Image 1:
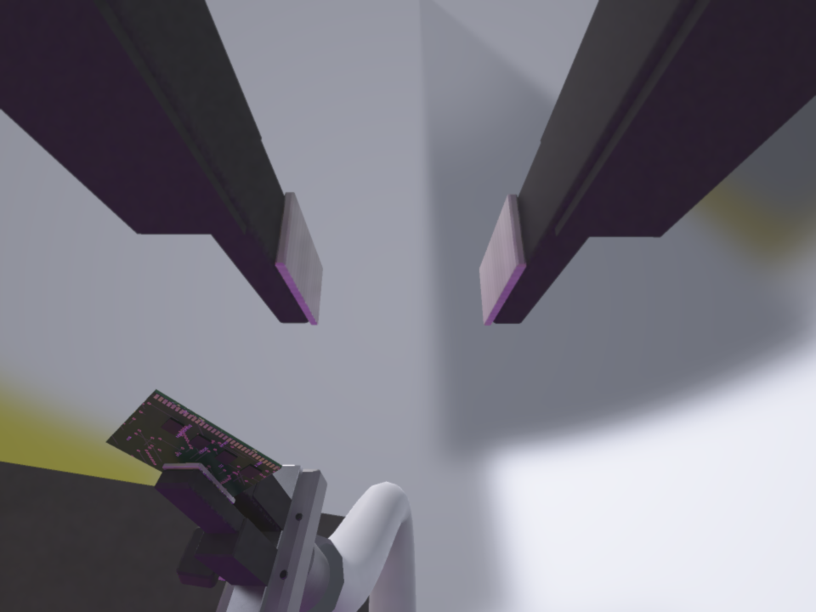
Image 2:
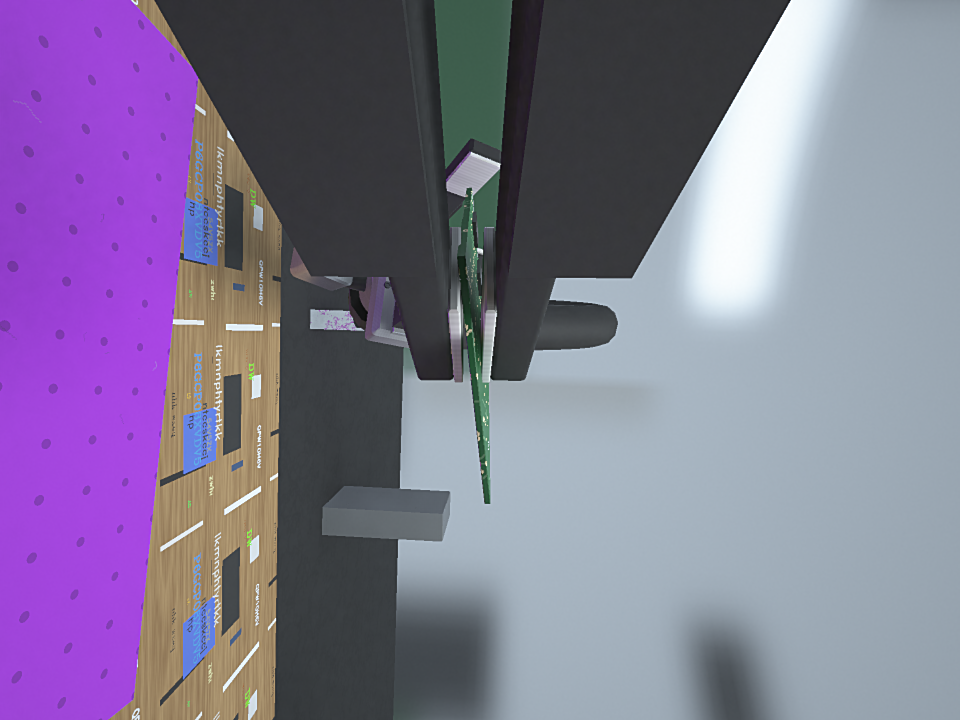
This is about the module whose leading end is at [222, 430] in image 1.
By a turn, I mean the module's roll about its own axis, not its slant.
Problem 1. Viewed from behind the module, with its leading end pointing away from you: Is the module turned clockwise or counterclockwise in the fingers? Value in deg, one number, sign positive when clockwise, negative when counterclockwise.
-5.4

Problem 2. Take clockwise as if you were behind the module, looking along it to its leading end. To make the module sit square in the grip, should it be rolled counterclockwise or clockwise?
Clockwise

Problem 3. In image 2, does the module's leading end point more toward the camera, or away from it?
Away
